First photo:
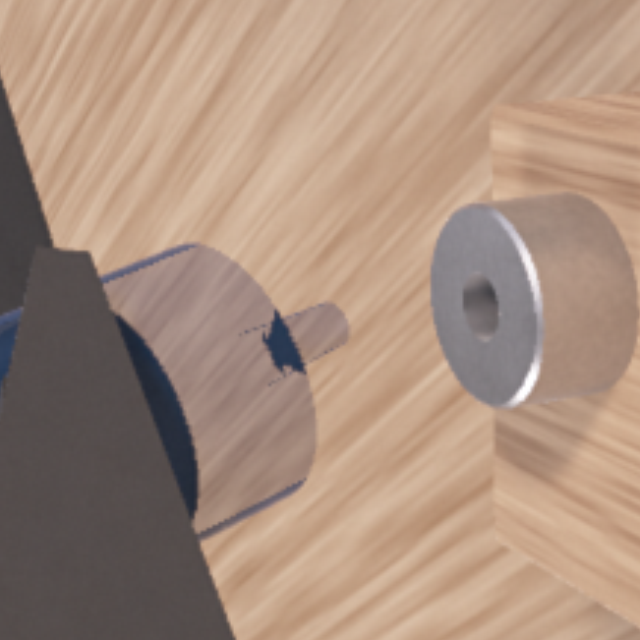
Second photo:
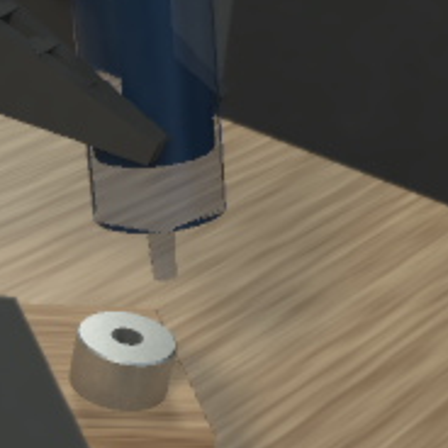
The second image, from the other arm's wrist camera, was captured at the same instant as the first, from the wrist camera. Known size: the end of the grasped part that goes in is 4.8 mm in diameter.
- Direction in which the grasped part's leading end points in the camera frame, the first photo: [0.79, -0.29, 0.54]
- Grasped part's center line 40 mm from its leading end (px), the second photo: [145, 40]
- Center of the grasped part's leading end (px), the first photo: [334, 323]
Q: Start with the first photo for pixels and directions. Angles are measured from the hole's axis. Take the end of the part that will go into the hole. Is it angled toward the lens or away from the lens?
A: Away from the lens
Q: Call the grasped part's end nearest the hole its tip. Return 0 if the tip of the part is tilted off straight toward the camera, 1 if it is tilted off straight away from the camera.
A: 1
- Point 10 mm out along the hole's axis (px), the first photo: [376, 321]
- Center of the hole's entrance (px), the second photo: [127, 336]
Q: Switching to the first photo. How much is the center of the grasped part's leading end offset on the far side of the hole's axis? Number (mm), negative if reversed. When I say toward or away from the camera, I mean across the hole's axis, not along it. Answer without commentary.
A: +4.9
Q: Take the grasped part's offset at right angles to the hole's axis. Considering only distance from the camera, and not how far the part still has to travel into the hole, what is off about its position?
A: It is too far from the camera
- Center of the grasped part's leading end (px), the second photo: [164, 276]
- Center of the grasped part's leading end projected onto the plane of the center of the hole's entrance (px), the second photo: [152, 334]
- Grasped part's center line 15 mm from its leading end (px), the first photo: [194, 387]
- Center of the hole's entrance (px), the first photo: [480, 306]
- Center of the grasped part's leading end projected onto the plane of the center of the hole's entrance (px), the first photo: [451, 306]
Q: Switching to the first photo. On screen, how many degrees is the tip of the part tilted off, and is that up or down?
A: 13°, up
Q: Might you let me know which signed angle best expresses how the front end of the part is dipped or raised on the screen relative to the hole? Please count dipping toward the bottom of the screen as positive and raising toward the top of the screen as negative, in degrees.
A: -13°
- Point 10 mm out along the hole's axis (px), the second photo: [137, 285]
